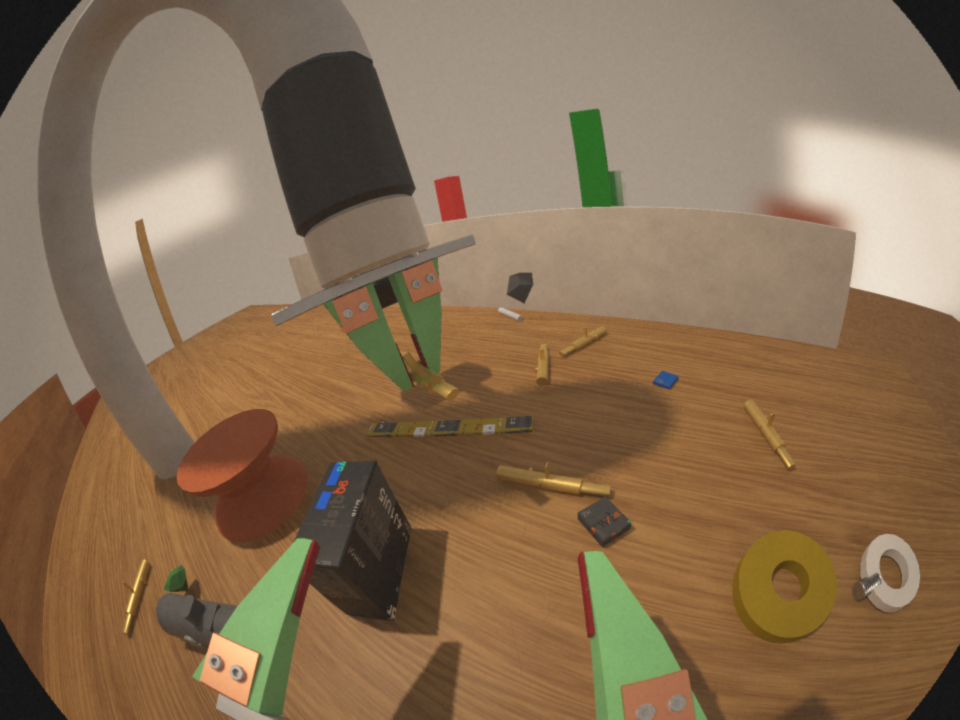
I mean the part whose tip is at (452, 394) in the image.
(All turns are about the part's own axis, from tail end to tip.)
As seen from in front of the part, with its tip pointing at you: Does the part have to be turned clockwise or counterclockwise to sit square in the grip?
Clockwise
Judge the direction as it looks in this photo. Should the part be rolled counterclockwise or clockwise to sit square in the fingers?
Clockwise
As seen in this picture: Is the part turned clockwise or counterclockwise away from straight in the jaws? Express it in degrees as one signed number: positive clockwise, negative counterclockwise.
-14
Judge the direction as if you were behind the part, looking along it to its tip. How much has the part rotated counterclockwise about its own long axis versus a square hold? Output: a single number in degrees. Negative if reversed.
-14
